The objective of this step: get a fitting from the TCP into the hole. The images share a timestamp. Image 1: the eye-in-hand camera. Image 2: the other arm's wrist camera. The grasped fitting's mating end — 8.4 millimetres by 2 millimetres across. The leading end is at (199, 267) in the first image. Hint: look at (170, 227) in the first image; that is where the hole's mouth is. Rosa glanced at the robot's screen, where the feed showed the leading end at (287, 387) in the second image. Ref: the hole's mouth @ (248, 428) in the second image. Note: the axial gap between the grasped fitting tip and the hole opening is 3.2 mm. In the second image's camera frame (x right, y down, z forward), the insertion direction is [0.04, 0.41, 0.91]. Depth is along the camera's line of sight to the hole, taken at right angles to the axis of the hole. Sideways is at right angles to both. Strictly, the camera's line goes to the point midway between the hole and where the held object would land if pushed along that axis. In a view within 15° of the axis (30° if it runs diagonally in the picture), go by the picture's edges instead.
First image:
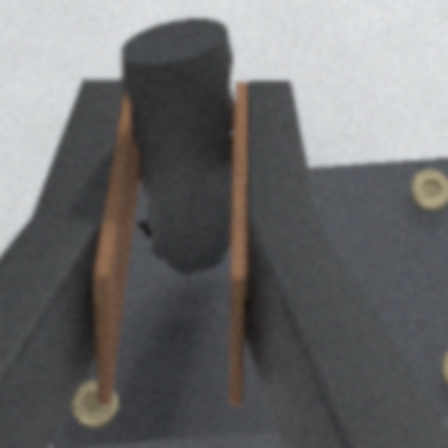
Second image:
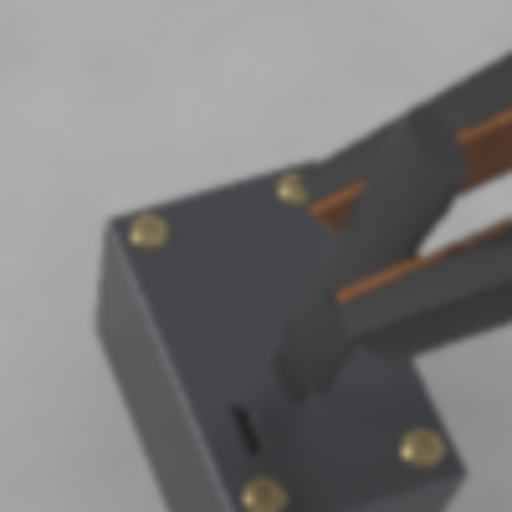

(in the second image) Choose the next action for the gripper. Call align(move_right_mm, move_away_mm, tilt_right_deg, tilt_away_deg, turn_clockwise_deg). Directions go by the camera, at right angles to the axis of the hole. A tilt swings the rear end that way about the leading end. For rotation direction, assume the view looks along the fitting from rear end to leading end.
align(-3.5, -7.0, -5, 2, 8)
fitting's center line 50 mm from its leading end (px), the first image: (183, 118)
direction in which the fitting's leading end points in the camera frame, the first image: [-0.01, 0.55, 0.83]
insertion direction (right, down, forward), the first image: [-0.09, 0.59, 0.80]
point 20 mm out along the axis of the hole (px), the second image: (268, 367)
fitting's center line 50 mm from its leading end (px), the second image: (386, 227)
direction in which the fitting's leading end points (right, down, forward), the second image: [-0.03, 0.34, 0.94]
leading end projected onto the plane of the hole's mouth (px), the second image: (284, 397)
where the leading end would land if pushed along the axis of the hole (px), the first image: (198, 276)
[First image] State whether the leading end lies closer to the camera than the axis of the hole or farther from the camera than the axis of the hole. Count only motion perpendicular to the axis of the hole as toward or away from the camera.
closer
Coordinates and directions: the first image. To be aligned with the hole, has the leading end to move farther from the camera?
yes
